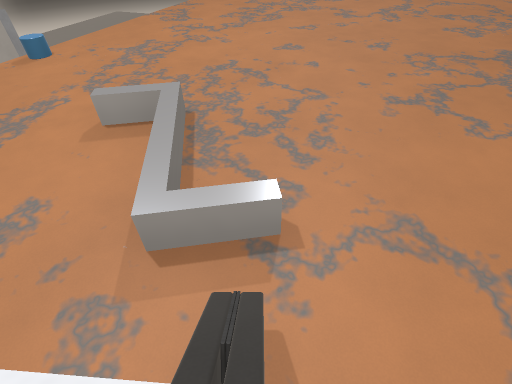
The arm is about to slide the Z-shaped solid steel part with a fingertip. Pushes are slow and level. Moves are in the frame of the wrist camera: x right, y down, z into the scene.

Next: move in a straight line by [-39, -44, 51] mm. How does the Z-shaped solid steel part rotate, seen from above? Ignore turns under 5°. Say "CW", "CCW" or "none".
none

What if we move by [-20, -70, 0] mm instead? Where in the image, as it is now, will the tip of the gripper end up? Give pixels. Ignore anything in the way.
[184, 119]

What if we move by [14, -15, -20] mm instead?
[280, 283]
